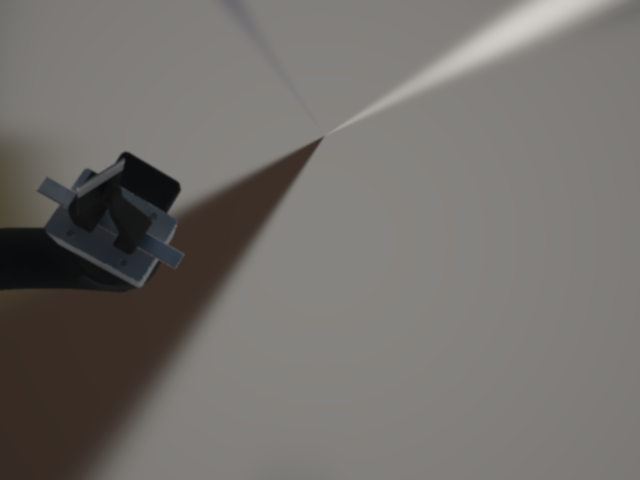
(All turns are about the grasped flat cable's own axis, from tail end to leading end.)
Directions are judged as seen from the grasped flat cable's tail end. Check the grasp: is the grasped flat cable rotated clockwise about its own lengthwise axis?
no
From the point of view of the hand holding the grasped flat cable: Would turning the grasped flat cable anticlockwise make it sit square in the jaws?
no
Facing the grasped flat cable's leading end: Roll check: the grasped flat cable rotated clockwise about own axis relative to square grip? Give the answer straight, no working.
yes
